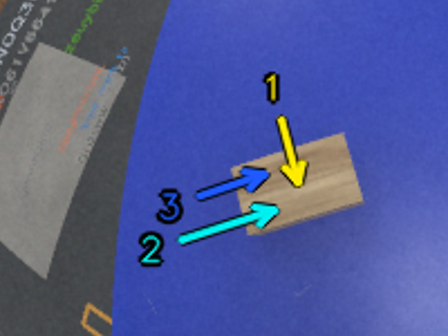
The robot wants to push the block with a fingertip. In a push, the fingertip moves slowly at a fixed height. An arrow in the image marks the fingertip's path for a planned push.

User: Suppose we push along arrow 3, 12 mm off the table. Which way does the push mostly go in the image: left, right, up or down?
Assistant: right

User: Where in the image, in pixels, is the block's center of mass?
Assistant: (298, 186)

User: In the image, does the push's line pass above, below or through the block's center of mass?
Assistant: Above it

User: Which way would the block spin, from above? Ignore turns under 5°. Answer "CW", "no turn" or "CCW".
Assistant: CW
